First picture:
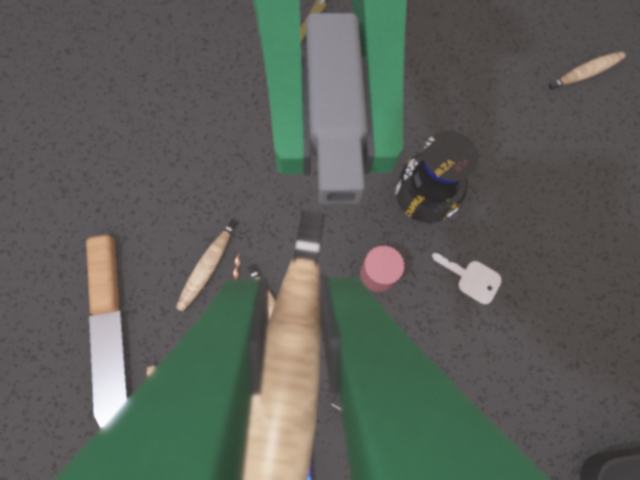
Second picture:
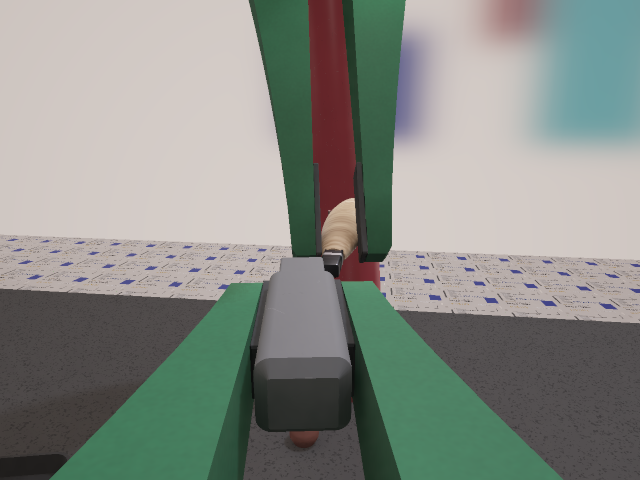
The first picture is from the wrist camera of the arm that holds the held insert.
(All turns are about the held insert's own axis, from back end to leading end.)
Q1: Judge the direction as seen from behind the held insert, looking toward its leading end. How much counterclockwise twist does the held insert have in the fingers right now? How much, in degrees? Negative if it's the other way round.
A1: 0
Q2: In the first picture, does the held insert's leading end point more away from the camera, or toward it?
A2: Away
